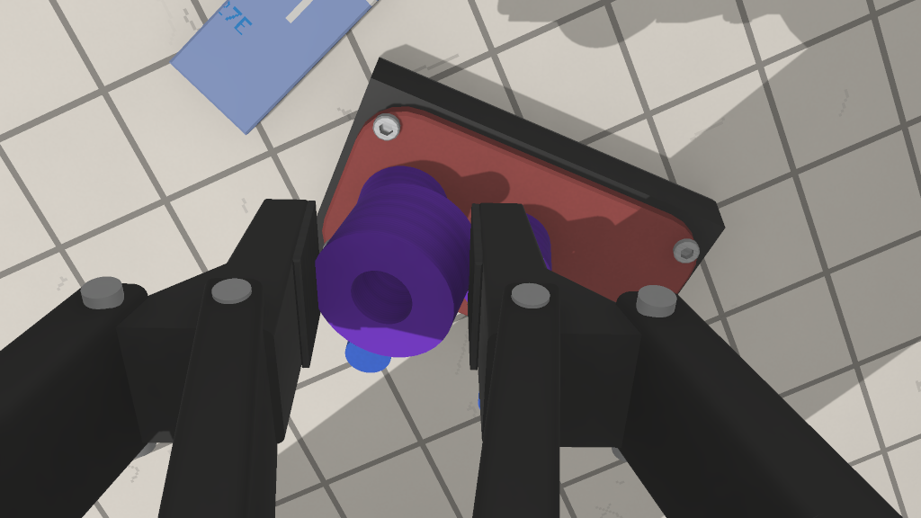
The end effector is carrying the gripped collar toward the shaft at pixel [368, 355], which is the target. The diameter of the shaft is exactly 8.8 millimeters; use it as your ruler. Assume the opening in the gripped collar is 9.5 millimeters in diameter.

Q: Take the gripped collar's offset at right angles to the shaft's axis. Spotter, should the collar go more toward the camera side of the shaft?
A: No
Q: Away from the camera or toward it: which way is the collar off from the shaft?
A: toward
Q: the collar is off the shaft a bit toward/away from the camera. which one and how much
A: toward, 33 mm
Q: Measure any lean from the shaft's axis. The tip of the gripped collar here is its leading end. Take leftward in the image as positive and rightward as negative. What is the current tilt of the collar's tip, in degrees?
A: -11°
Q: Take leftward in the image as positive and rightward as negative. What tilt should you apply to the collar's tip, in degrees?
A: 11°
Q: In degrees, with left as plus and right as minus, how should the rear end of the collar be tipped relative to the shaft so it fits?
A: -11°
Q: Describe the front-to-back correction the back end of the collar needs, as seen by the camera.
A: Leaning toward the camera
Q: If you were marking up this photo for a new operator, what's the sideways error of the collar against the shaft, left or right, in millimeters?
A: Right, 3 mm
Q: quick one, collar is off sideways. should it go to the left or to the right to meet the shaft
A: to the left
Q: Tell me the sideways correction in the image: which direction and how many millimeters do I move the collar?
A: Left, 3 mm
